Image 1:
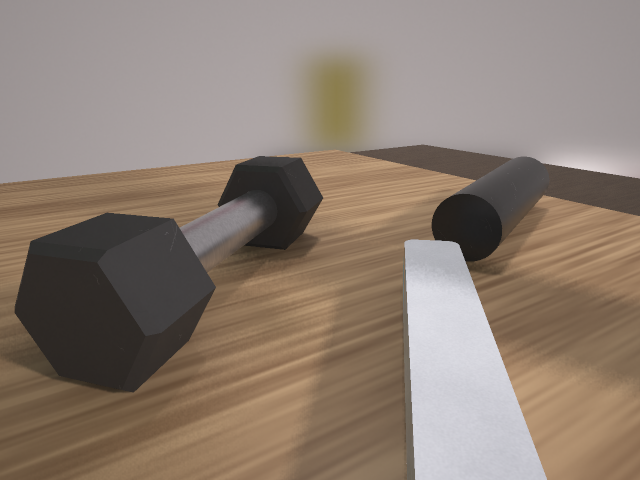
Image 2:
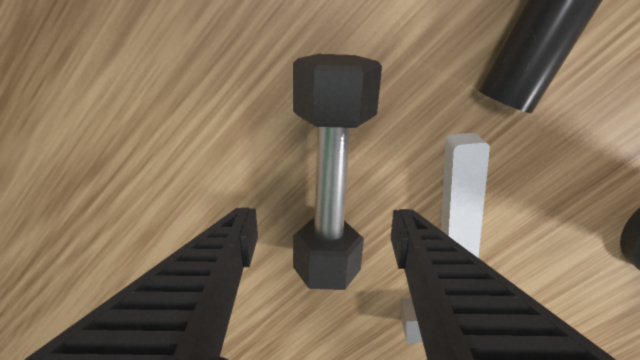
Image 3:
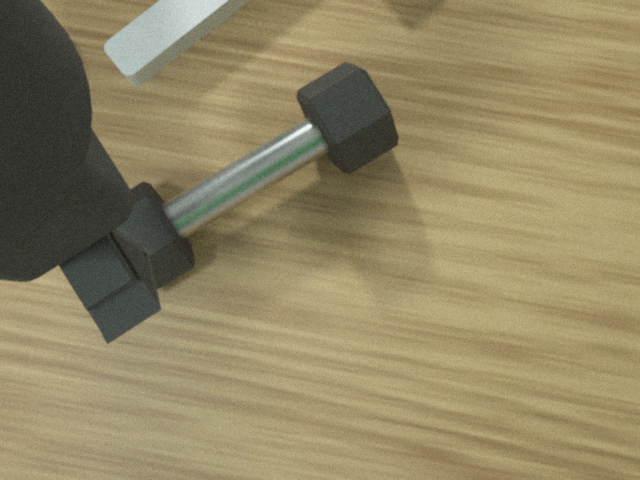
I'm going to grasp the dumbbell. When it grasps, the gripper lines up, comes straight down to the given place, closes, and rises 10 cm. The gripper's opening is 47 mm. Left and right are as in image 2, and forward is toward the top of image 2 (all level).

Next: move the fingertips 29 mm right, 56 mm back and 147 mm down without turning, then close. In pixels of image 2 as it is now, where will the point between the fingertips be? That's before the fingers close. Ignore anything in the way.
(362, 178)

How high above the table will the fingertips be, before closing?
25 mm

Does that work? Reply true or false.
false
